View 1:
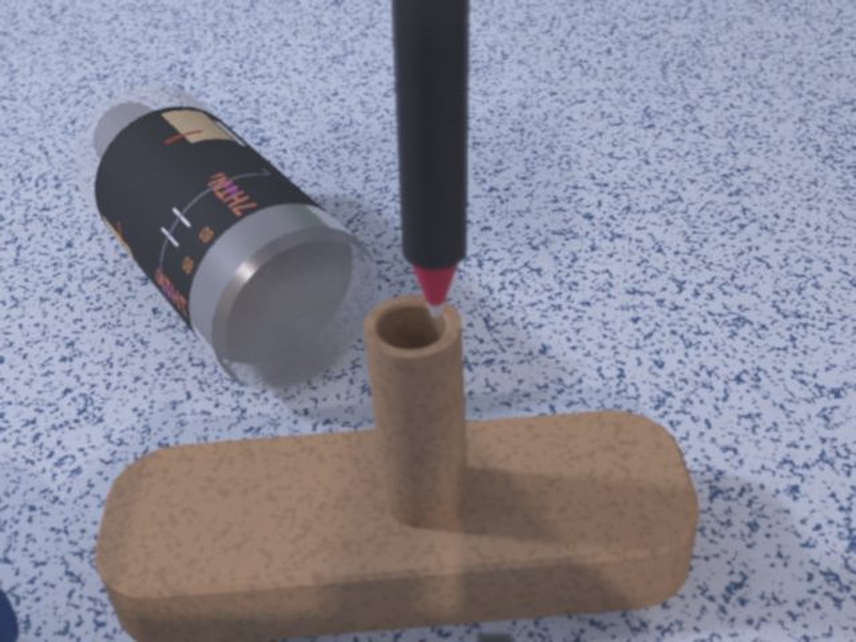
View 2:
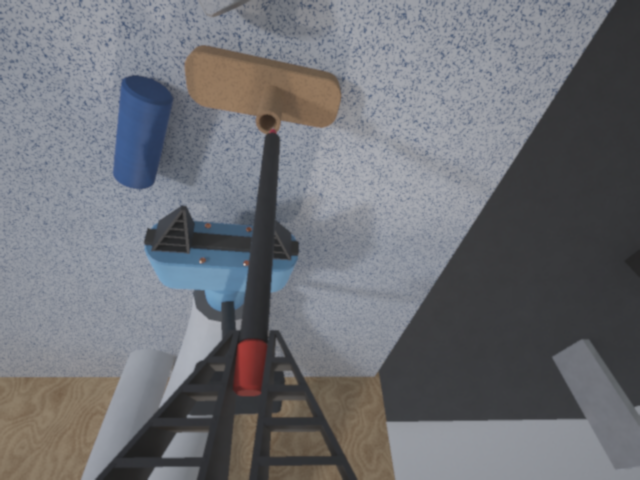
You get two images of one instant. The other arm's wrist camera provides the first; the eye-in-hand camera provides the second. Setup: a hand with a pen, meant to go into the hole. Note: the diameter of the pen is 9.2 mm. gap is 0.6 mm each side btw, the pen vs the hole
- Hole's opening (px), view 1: (412, 324)
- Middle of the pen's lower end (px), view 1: (435, 316)
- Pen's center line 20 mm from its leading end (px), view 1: (433, 206)
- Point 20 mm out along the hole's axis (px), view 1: (403, 214)
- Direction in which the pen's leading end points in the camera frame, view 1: [0.02, 0.74, 0.67]
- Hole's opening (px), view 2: (268, 123)
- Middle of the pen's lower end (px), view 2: (273, 127)
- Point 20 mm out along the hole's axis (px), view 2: (264, 140)
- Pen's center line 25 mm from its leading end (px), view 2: (271, 152)
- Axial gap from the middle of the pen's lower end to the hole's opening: 2.3 mm
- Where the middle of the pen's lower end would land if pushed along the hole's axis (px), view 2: (273, 126)
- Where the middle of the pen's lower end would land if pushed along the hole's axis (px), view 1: (436, 328)

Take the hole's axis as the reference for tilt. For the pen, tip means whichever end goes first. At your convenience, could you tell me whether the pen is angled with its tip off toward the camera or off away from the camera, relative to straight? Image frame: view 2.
Toward

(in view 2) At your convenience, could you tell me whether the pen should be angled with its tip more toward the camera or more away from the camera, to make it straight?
Away

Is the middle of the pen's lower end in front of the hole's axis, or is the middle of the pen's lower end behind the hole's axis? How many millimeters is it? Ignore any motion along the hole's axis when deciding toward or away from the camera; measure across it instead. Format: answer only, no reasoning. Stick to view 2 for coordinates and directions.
0.9 mm behind
